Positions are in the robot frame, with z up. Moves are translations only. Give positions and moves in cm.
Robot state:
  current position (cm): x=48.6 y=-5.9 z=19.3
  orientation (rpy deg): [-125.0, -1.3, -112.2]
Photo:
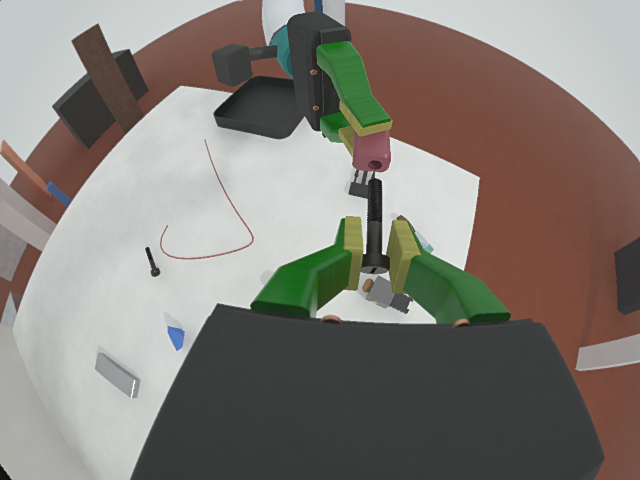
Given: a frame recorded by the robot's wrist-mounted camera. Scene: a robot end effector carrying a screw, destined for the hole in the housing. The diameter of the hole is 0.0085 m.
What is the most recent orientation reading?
[-125.0, -1.3, -112.2]

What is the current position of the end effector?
x=48.6 y=-5.9 z=19.3
